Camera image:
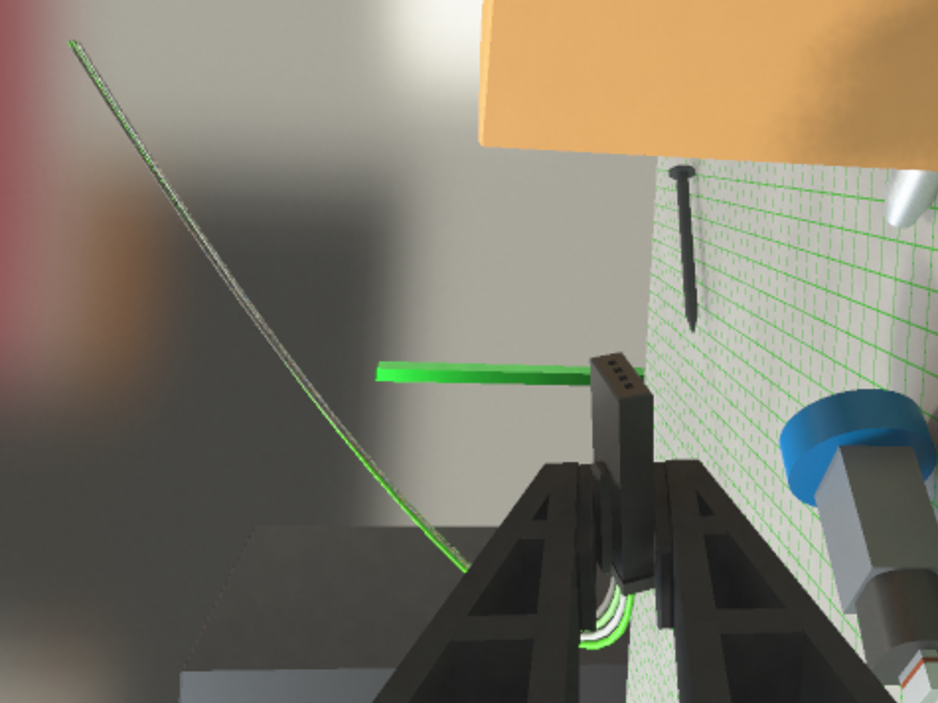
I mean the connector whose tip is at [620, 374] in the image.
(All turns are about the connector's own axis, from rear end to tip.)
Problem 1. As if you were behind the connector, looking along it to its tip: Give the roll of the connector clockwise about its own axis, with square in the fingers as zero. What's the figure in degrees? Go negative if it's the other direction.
19

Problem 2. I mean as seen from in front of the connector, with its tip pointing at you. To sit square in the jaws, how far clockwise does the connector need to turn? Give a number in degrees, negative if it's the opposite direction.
19

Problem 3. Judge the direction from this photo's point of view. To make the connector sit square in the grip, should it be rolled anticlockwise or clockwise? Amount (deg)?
Clockwise, 19°
